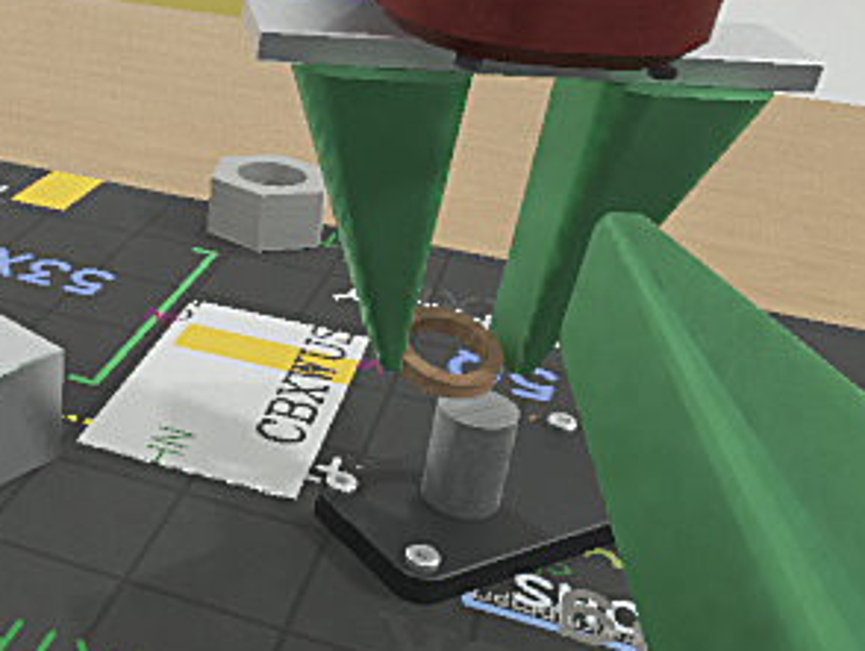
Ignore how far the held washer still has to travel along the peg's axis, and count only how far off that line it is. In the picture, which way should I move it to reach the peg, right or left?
right

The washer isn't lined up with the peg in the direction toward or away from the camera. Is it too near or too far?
Too far

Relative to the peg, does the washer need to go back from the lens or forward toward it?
Forward toward the lens, 6.0 mm.

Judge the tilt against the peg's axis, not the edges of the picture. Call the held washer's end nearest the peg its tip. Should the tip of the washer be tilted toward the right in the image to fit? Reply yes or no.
yes

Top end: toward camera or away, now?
toward

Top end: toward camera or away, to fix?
away

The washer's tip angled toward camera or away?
away
